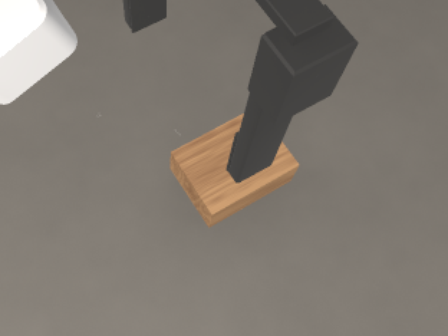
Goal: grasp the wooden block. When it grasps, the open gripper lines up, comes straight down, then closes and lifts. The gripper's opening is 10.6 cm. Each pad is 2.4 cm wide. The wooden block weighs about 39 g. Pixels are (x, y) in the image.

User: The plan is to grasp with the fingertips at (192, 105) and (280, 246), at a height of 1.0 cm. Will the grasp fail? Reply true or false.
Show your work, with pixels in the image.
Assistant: Way in: clear.
The fingers overlap it by 1.3 cm from their tips.
Width at the pads: 4.5 cm
Once gripped, the pads press on it head-on.
Weight: about 39 g
Center of mass: (232, 167), 0.1 cm horizontally from the middle of where it's gripped
The pads can hold that.
Answer: false
